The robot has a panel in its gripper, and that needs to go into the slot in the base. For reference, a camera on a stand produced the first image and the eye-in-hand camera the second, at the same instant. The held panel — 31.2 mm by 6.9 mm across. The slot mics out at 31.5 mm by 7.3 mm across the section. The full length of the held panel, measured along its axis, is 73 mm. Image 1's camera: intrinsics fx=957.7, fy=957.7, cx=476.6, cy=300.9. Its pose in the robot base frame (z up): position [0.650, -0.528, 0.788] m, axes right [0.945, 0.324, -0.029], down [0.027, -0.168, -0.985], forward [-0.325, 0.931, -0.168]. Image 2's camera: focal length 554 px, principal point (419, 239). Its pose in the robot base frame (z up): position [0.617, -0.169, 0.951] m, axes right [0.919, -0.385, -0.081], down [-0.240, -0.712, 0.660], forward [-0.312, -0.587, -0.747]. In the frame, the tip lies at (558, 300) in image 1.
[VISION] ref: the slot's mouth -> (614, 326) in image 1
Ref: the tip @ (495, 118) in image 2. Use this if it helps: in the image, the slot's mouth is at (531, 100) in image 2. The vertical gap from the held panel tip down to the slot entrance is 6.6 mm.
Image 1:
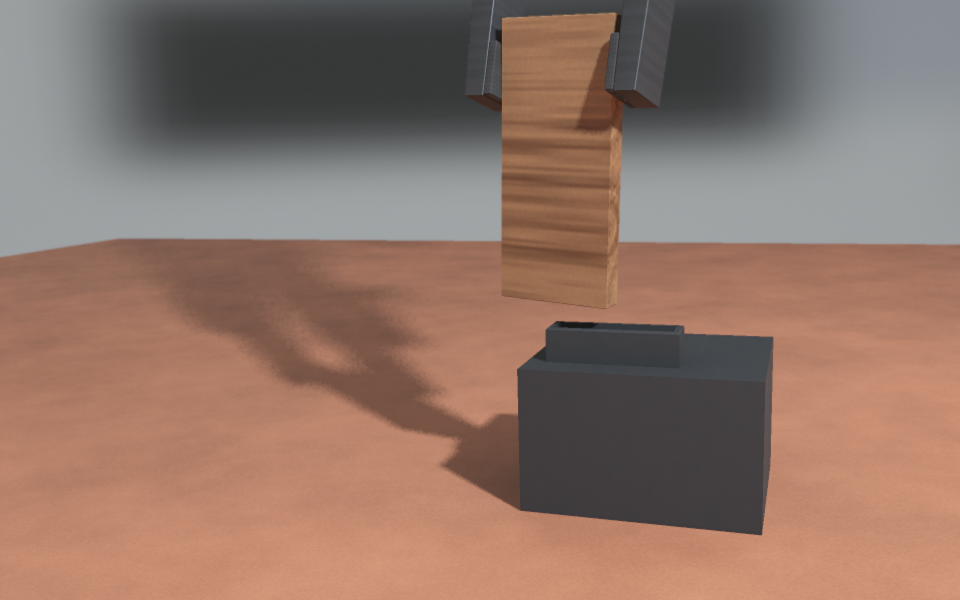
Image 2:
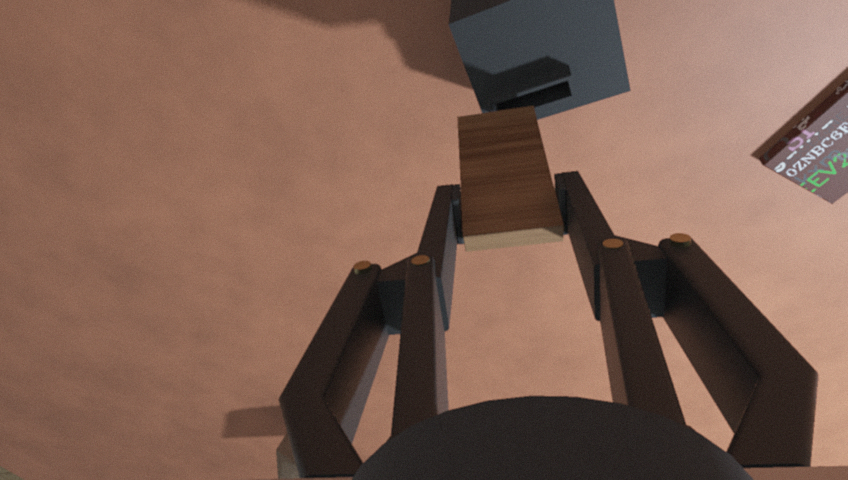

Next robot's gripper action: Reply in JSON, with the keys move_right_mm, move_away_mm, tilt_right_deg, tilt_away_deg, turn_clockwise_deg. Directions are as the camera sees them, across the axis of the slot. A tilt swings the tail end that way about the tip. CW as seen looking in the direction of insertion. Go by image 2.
{"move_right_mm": 15.4, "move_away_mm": -2.4, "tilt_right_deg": -3, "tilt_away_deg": -2, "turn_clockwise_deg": -13}
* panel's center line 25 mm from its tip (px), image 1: (559, 207)
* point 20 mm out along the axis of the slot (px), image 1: (614, 251)
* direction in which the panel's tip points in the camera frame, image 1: [0.00, 0.97, 0.22]
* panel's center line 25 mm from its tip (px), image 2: (500, 152)
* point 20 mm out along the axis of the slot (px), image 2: (535, 124)
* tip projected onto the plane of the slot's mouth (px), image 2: (495, 110)
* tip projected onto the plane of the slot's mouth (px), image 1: (558, 324)
